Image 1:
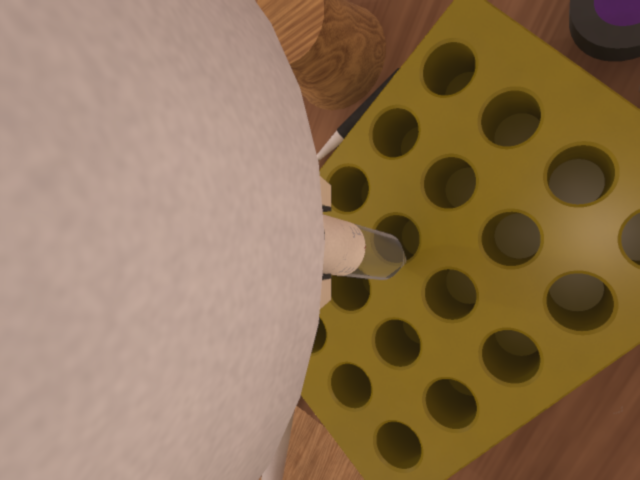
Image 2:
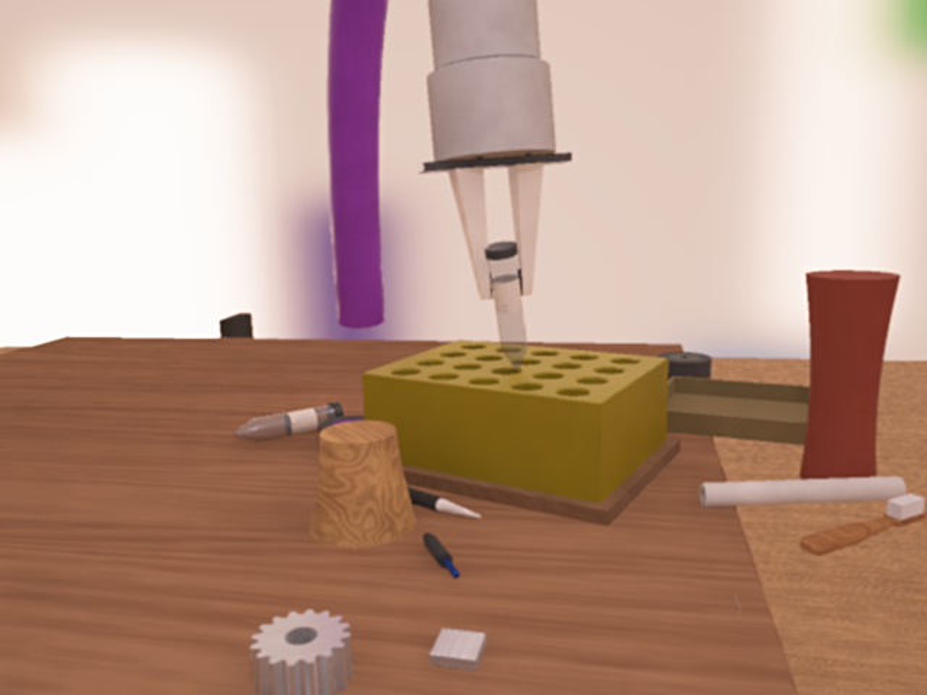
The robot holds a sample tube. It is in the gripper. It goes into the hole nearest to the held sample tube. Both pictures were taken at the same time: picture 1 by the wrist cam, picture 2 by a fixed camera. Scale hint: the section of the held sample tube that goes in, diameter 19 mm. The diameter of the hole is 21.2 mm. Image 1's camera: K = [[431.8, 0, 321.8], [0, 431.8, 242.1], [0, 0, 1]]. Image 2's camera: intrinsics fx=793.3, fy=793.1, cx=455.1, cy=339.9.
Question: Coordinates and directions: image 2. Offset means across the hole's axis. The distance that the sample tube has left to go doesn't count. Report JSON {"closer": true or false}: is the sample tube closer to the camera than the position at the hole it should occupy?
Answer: {"closer": false}

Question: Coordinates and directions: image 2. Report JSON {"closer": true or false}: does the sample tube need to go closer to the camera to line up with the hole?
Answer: {"closer": true}

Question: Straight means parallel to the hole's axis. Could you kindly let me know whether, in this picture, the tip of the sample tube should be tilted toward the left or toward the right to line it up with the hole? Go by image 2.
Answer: The tip should be tilted toward the left.

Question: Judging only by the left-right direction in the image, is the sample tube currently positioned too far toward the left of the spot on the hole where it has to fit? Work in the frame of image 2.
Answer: No

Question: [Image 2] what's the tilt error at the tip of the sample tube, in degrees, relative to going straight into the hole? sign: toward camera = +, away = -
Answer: -11°

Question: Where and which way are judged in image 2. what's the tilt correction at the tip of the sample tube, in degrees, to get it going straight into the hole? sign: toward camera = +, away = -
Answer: +11°

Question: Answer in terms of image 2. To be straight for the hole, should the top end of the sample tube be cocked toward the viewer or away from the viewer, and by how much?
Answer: Away from the viewer, 11°
